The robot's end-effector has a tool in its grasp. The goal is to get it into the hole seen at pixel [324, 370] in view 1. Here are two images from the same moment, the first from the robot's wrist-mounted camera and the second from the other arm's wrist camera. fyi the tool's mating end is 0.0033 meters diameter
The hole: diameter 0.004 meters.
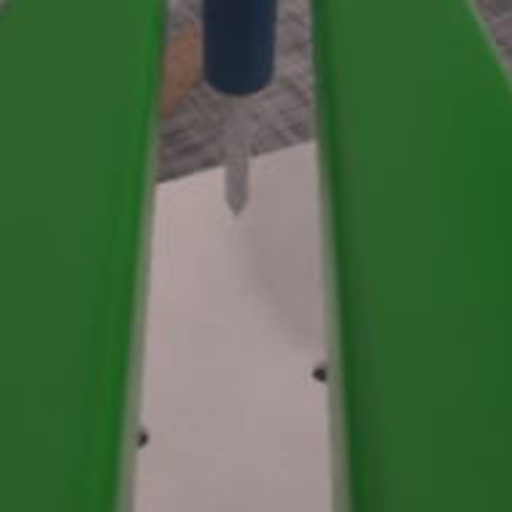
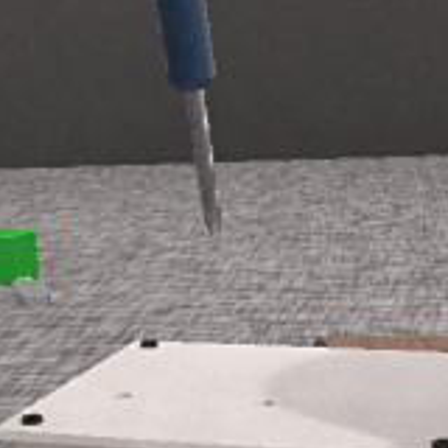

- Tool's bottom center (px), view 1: (236, 217)
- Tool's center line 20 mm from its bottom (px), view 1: (237, 128)
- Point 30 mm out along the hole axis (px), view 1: (332, 228)
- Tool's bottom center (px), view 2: (217, 246)
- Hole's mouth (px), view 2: (263, 403)
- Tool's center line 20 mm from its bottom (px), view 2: (201, 143)
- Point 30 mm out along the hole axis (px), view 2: (259, 246)
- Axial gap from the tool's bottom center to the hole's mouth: 28.6 mm
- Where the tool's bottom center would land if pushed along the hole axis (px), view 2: (222, 390)
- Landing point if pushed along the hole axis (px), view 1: (237, 351)

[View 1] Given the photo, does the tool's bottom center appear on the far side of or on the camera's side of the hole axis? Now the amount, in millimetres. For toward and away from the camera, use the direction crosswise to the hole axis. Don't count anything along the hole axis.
2.6 mm to the far side

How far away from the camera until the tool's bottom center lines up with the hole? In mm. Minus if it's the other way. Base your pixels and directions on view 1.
-2.6

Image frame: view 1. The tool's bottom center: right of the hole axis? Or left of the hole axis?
Left

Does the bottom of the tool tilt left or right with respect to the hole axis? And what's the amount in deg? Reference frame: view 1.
1° left

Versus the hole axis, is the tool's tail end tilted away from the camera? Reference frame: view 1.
No

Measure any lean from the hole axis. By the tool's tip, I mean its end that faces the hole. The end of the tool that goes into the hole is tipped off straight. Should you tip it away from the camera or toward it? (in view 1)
toward
